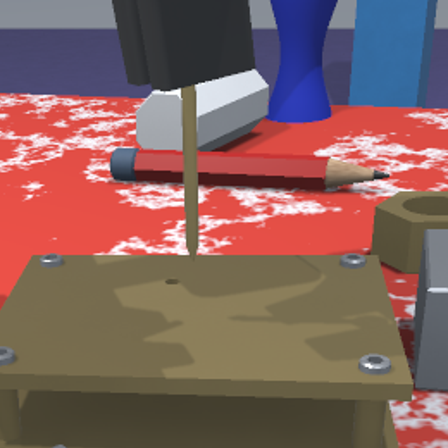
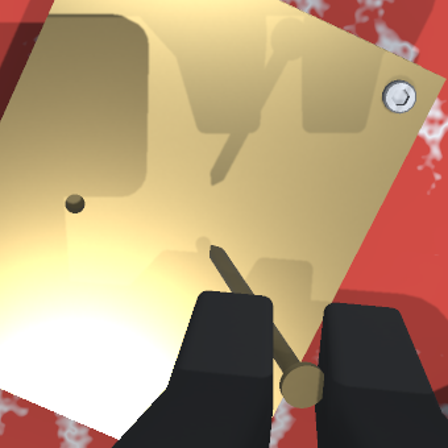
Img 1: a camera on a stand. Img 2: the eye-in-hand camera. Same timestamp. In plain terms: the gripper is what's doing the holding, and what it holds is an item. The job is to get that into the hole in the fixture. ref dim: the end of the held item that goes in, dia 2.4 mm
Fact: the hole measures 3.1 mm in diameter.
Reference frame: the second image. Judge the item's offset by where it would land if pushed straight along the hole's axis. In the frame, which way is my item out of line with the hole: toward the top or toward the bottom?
bottom

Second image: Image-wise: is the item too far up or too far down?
Too far down

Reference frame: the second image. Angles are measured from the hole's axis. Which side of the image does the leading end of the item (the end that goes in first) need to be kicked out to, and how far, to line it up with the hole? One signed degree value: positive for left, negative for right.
-9°

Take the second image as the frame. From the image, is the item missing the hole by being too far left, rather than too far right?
No

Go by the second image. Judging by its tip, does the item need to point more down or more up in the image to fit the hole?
down
